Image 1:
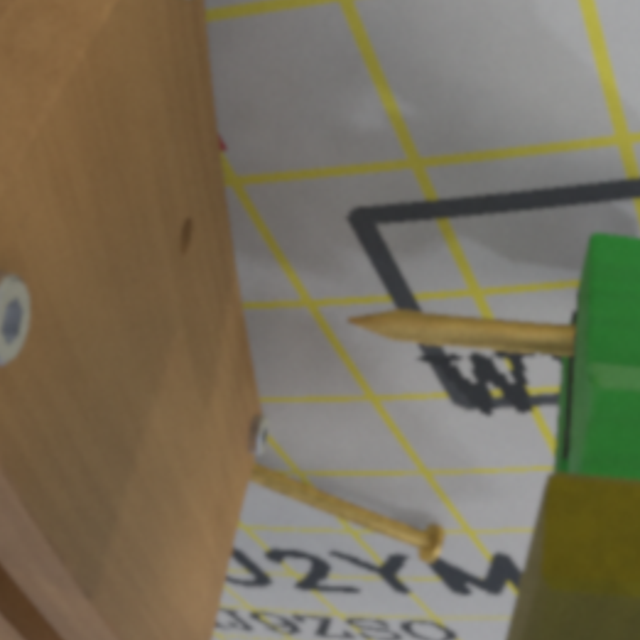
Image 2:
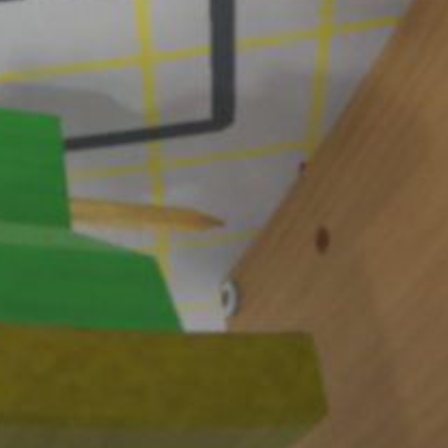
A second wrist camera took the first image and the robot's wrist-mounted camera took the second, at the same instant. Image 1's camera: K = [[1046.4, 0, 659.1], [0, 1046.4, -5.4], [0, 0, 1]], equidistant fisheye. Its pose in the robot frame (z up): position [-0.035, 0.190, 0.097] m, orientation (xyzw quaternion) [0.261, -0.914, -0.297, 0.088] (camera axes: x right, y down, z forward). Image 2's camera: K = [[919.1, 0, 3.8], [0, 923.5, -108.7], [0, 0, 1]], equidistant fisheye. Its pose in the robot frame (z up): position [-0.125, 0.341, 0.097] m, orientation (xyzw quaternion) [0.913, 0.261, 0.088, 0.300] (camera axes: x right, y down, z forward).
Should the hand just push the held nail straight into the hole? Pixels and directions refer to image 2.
No. Swing the held nail's tail end 3° nearer to the camera, pivoting on its leading end. Move the held nail 2 mm toward the bottom of the picture and 6 mm further from the camera. Then slide it straight in.
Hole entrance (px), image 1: [186, 235]
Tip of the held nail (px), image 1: [347, 319]
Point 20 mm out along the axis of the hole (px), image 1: [383, 272]
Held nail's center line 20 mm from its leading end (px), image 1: [547, 338]
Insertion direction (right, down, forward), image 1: [-0.98, -0.15, -0.12]
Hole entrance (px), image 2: [322, 240]
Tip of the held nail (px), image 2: [225, 223]
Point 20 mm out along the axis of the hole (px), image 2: [181, 235]
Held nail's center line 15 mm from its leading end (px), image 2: [104, 213]
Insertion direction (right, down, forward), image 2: [0.98, 0.15, 0.12]
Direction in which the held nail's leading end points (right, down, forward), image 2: [0.99, 0.15, 0.06]
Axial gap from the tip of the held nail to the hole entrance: 17 mm
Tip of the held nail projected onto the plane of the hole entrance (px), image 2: [346, 228]
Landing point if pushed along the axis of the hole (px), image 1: [187, 289]
